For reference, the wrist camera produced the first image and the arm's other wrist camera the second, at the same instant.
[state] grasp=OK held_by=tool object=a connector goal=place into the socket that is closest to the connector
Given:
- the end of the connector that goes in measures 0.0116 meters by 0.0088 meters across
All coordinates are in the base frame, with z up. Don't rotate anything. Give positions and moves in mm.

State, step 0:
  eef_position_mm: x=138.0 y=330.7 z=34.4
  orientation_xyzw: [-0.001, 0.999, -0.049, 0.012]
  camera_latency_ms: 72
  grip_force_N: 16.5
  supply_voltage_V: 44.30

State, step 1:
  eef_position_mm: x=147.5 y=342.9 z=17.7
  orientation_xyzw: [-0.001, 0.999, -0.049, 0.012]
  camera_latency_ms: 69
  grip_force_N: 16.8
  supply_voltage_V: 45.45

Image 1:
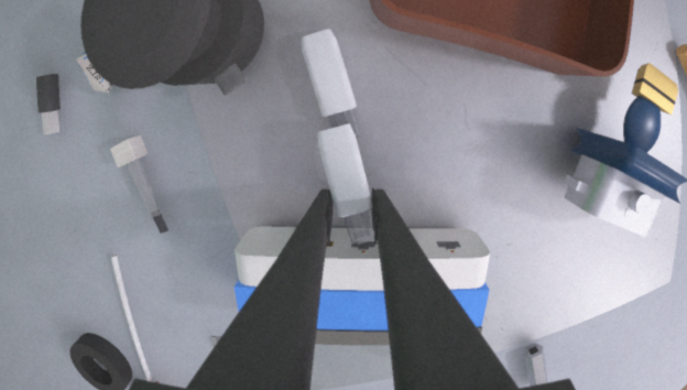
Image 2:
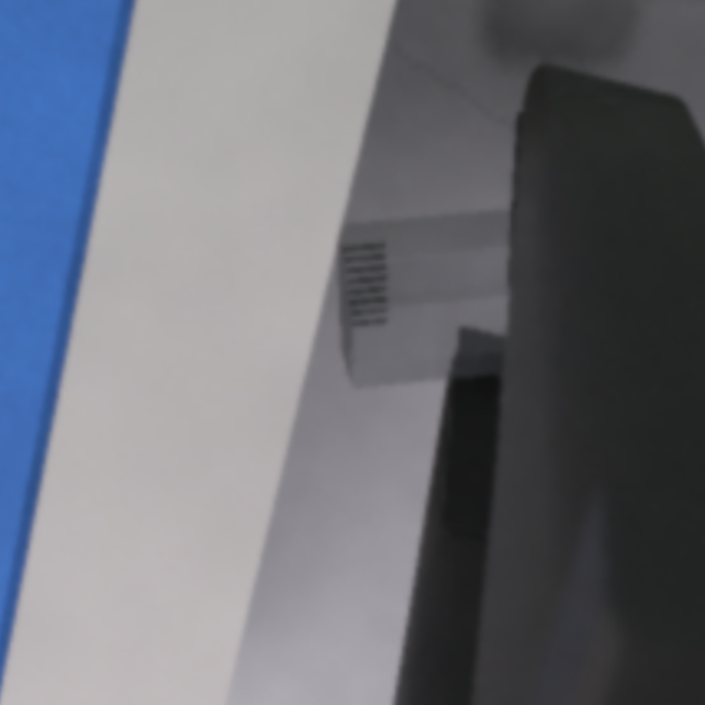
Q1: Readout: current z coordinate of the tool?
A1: 17.7
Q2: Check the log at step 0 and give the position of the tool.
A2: x=138.0 y=330.7 z=34.4
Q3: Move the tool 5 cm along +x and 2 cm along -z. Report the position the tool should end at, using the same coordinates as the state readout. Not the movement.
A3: x=197.5 y=342.9 z=-2.3
